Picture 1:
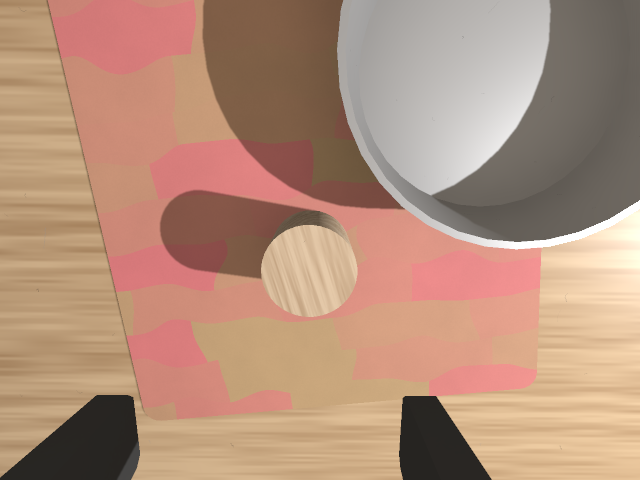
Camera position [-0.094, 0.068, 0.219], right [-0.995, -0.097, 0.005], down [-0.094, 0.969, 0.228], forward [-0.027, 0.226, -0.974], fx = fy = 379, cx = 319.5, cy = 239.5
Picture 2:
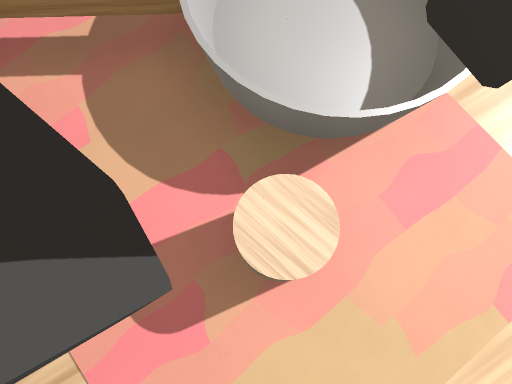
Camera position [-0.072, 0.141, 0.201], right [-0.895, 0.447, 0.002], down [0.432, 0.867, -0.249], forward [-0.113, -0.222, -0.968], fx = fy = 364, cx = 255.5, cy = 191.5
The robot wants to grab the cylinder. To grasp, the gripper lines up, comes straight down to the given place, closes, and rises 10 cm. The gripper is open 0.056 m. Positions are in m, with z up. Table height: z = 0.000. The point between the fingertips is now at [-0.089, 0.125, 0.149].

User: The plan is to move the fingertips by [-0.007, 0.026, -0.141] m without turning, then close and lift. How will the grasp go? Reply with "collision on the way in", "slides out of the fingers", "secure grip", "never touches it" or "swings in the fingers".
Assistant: slides out of the fingers

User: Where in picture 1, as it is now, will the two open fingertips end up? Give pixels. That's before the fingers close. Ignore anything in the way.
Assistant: [260, 296] and [355, 297]

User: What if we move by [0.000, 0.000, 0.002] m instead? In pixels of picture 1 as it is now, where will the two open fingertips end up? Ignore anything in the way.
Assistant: [133, 431] and [402, 432]

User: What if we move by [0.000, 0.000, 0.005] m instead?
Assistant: [125, 443] and [405, 443]

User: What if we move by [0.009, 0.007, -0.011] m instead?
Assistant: [122, 415] and [350, 416]

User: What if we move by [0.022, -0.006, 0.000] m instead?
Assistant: [27, 391] and [298, 392]

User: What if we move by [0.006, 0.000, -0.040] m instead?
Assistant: [175, 333] and [353, 334]

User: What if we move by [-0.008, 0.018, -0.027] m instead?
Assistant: [206, 416] and [398, 416]

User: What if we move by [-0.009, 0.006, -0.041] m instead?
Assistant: [223, 354] and [397, 355]

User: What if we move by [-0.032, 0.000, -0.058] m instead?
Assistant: [300, 320] and [454, 320]
